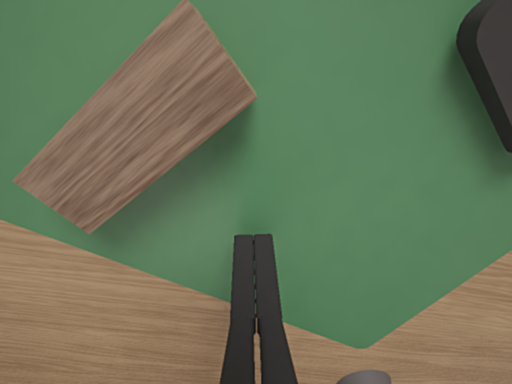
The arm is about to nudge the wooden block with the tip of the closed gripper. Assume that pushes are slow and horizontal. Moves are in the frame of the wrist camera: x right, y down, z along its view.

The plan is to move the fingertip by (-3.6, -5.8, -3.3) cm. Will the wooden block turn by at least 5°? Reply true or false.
true

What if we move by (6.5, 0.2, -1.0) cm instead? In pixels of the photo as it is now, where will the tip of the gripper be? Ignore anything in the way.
(391, 252)

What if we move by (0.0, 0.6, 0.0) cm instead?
(253, 255)
